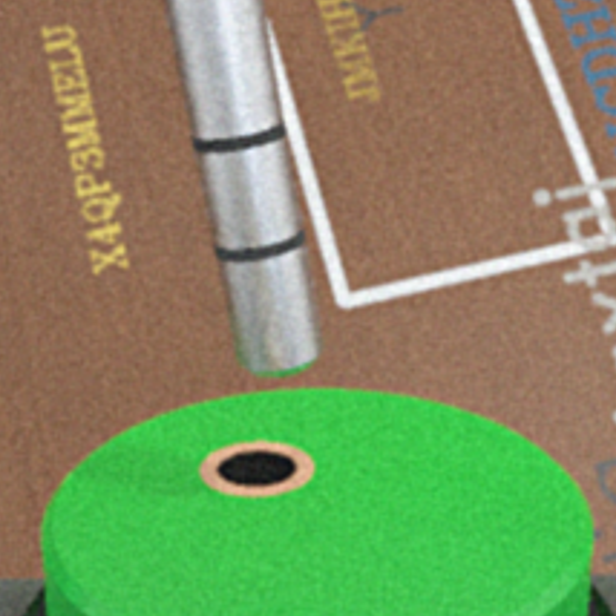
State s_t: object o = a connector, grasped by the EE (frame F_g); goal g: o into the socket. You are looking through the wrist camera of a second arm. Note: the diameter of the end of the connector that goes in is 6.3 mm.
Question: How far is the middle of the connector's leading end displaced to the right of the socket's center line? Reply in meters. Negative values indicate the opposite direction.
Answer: 0.0021
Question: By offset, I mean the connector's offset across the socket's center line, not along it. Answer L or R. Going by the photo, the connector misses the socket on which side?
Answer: R
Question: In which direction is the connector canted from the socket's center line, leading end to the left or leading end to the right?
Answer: right
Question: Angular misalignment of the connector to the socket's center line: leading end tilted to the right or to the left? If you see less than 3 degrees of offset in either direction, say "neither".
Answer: right
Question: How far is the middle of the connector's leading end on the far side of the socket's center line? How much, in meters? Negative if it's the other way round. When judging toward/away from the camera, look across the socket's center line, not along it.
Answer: -0.0062
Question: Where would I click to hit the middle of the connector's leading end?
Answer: (282, 364)
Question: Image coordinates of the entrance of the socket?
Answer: (257, 468)
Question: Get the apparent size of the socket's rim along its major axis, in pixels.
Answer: 82
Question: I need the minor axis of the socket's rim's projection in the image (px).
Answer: 38
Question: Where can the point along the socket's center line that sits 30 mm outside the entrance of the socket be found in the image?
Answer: (248, 93)
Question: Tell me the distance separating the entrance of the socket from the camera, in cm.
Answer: 9.6 cm
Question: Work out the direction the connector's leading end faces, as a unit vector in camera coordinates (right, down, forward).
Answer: [0.15, 0.92, 0.37]
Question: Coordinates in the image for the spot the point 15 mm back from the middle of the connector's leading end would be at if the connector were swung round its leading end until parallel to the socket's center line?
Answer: (280, 159)
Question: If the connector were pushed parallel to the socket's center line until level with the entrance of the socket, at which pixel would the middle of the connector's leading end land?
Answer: (284, 506)
